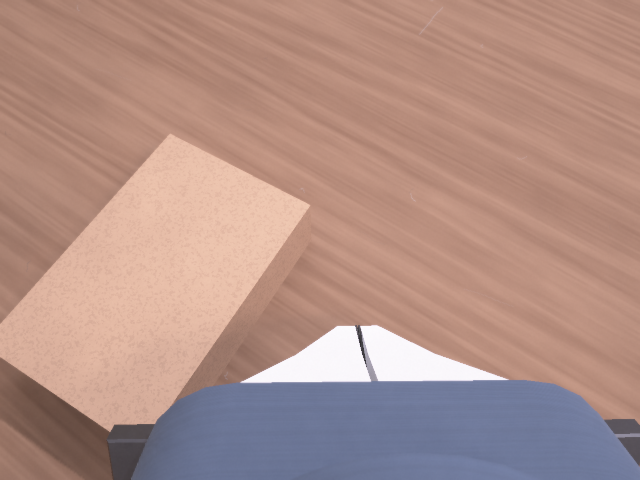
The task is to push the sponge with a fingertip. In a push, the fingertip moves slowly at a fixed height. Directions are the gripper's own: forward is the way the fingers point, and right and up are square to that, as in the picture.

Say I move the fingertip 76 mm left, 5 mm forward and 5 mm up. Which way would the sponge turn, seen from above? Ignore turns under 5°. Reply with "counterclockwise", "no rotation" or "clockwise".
clockwise
